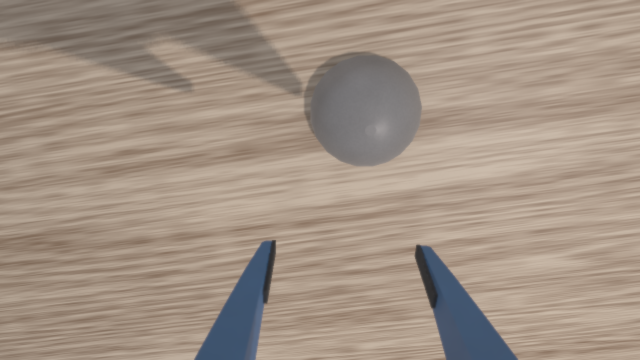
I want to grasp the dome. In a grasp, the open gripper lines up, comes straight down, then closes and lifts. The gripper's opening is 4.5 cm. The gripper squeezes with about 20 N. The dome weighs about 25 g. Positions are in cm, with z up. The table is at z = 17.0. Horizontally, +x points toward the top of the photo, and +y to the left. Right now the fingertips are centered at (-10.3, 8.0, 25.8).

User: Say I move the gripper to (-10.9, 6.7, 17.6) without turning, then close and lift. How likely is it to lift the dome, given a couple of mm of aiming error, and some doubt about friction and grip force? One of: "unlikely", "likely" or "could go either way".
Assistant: unlikely

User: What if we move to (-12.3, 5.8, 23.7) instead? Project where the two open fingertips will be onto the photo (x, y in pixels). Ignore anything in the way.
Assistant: (339, 258) and (454, 261)

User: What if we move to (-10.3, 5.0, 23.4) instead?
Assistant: (360, 208) and (480, 212)

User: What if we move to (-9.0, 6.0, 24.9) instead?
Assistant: (338, 198) and (475, 202)
